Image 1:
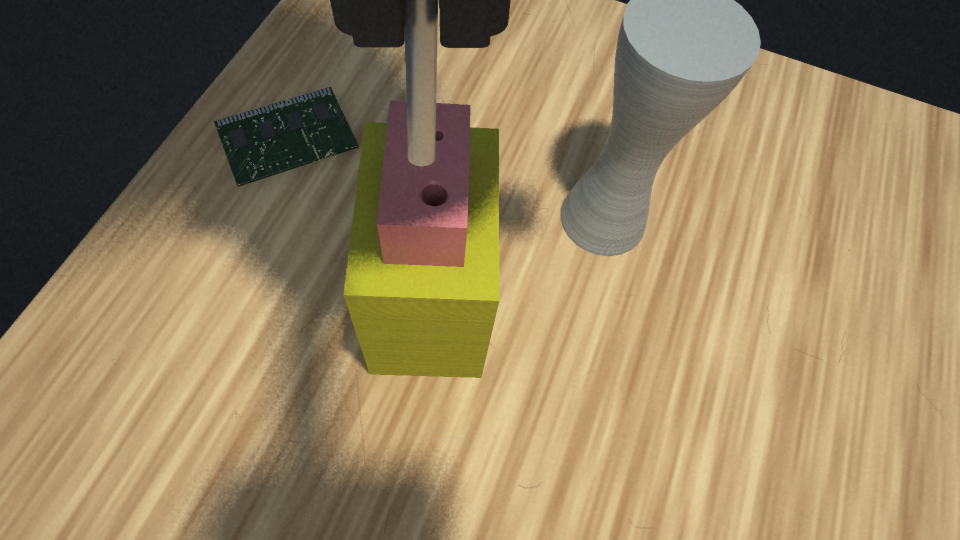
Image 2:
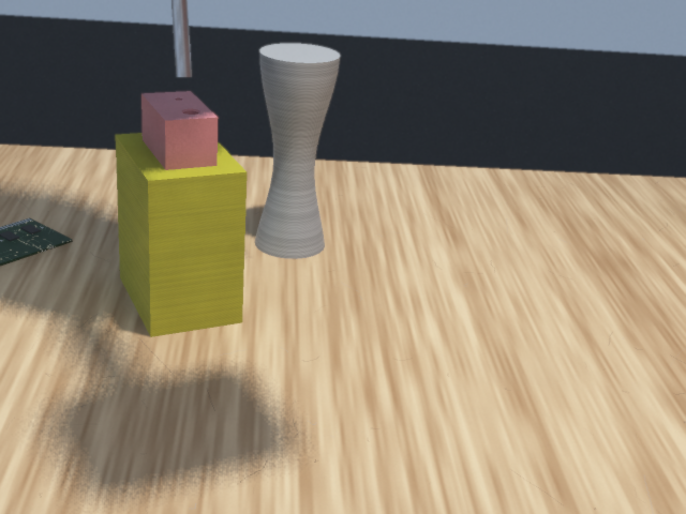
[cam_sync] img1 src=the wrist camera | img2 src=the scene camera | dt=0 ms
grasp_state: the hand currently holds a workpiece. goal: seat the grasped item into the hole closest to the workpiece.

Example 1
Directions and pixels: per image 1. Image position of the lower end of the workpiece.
[421, 157]

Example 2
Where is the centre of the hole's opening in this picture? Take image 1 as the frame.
[434, 193]

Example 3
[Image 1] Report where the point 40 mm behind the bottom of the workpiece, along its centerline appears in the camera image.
[421, 2]

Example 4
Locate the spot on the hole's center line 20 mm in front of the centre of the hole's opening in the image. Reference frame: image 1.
[434, 148]

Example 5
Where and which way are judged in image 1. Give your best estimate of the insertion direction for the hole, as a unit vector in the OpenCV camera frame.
[-0.06, 0.45, 0.89]

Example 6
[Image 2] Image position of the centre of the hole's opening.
[191, 111]

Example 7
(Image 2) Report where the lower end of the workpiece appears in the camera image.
[184, 77]

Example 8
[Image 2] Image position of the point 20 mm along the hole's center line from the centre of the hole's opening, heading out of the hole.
[191, 68]

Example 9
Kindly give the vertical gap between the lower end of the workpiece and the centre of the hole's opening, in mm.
16 mm

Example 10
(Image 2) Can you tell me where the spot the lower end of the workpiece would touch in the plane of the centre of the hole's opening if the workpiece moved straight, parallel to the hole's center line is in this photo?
[184, 112]

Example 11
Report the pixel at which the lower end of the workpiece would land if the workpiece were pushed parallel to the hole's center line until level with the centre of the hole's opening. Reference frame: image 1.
[422, 193]

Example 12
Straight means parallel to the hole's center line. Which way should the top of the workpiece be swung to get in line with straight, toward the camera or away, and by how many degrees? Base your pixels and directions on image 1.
Toward the camera, 14.3°

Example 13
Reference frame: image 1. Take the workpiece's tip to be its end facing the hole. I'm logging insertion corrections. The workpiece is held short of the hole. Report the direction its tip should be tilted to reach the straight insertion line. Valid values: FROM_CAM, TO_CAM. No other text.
FROM_CAM
